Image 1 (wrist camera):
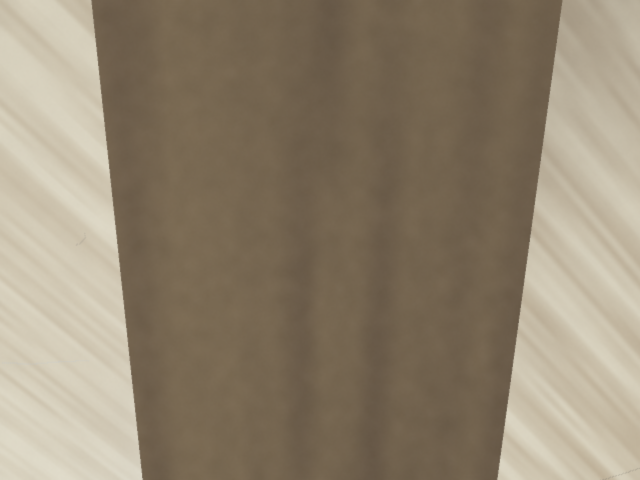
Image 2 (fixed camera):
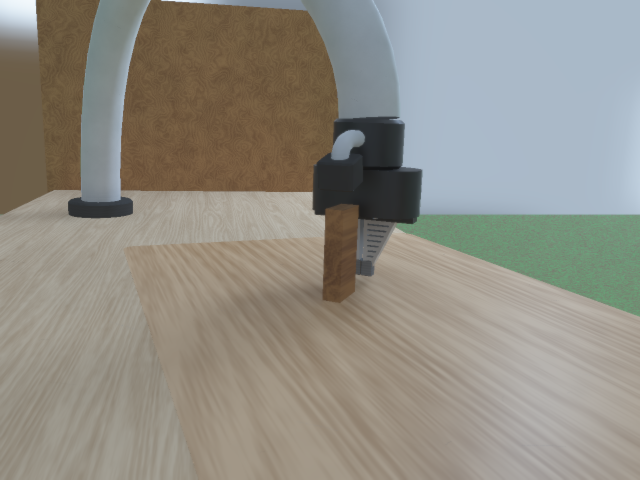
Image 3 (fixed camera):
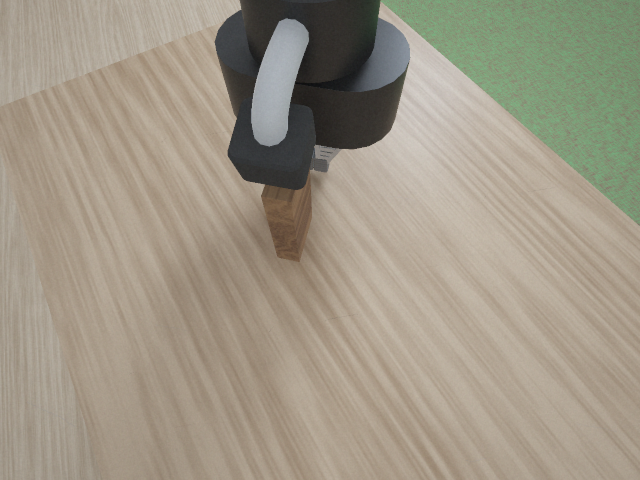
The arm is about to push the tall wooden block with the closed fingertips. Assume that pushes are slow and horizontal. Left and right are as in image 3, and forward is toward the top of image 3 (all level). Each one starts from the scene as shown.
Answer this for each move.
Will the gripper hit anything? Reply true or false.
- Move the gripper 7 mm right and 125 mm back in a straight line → true
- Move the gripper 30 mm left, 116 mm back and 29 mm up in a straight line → true
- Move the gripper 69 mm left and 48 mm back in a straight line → true
